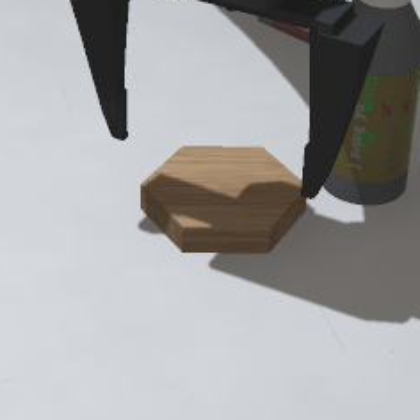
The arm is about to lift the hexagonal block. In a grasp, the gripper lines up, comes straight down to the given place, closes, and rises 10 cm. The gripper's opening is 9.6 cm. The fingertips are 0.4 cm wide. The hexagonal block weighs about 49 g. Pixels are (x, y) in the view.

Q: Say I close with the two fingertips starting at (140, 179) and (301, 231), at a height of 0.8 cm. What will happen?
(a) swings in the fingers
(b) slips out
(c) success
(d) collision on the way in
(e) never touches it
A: c
